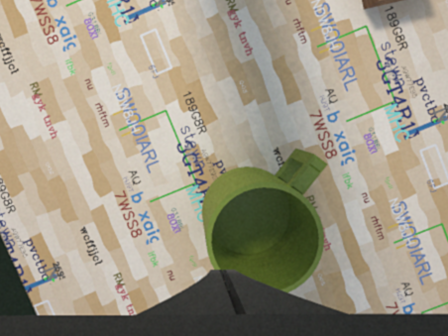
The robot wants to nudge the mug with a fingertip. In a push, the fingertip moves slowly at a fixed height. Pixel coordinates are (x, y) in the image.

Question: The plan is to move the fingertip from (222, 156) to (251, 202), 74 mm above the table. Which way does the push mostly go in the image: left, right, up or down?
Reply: down

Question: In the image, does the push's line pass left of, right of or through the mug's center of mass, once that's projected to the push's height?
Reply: Through it

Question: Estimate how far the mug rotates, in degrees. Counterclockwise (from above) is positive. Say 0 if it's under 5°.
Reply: 0
